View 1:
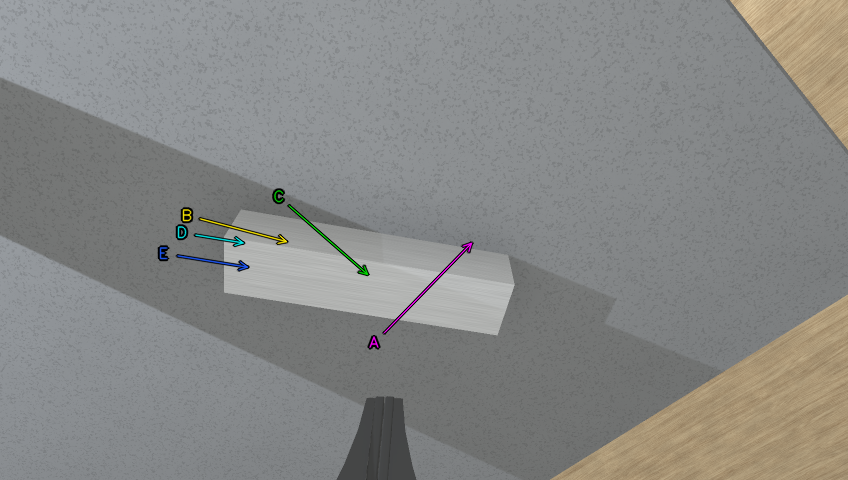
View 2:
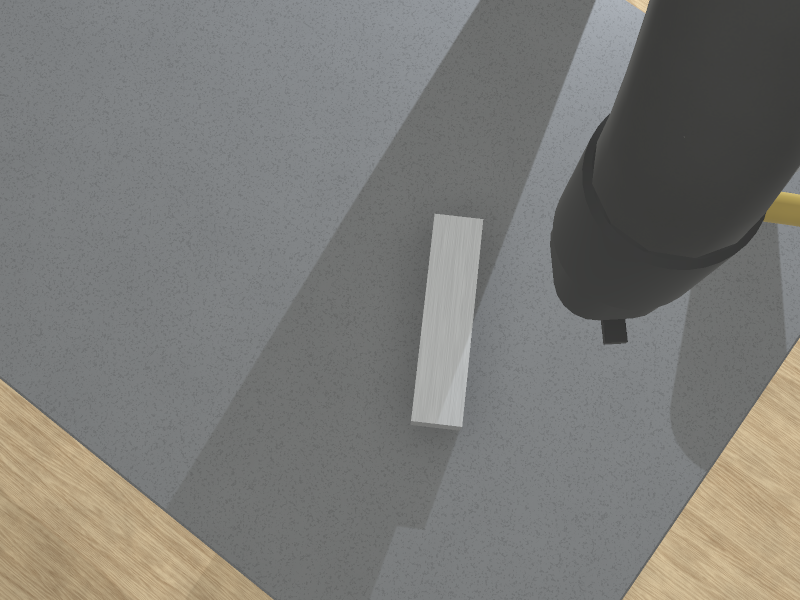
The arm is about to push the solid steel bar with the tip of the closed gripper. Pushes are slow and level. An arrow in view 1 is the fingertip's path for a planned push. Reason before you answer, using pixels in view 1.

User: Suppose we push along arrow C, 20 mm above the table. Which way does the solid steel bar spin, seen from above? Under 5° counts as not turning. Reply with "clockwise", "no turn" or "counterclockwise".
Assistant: Center of mass: (370, 273)
Path: (289, 205) to (367, 274)
The line of the push goes through the center of mass.
The fingertip meets that side 53° from head-on, so it slides along it, and the force ends up right of the center of mass.
That turns it counterclockwise.
Answer: counterclockwise
